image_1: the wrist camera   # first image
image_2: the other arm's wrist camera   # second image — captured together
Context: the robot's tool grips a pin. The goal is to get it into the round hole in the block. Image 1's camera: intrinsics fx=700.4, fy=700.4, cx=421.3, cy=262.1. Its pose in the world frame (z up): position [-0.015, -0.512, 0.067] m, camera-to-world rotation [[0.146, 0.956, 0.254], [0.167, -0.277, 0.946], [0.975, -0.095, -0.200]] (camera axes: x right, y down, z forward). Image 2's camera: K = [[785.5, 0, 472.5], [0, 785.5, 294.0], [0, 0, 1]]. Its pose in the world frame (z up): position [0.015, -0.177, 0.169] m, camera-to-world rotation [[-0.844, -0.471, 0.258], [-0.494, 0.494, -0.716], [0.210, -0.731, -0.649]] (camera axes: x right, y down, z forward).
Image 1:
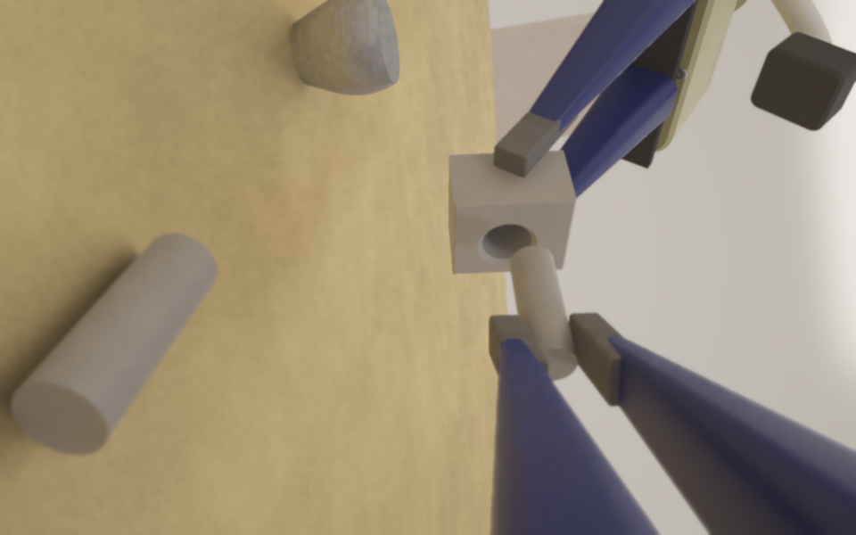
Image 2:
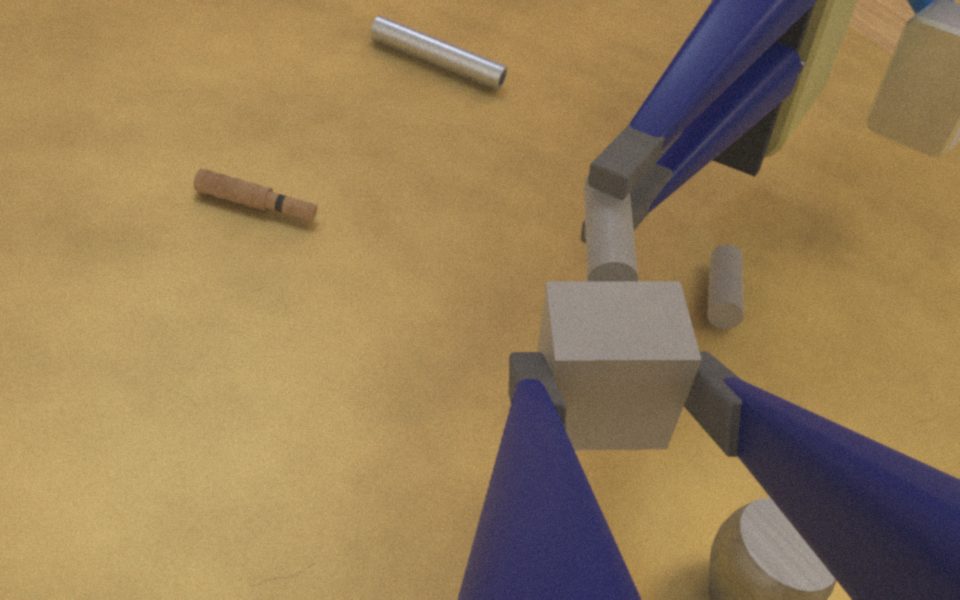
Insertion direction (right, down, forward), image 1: [-0.04, -0.74, 0.67]
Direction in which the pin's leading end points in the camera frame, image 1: [-0.02, -0.67, 0.74]
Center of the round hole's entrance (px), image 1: (507, 245)
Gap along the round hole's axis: 12.3 mm
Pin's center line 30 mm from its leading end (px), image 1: (548, 346)

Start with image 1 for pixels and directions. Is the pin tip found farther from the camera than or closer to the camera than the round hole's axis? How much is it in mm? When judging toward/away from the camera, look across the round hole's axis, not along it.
Closer, 4.8 mm
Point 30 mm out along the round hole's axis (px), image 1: (521, 328)
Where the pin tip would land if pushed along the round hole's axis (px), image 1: (525, 230)

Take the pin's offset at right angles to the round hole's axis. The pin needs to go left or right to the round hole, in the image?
Left

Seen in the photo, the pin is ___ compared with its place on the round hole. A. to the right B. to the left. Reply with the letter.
A
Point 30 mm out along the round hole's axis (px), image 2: (577, 242)
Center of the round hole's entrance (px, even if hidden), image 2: (591, 332)
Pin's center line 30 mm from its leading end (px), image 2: (607, 198)
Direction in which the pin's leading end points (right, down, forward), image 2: [-0.07, 0.73, -0.68]
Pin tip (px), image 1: (531, 262)

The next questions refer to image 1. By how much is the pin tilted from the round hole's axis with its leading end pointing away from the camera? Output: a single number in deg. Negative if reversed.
5

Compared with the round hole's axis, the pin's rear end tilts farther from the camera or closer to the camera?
Closer
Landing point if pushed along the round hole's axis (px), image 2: (620, 319)
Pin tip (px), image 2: (612, 280)

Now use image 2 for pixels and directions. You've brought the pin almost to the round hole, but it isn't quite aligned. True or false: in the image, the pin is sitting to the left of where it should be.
False

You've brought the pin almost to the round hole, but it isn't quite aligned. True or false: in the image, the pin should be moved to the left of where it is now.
True
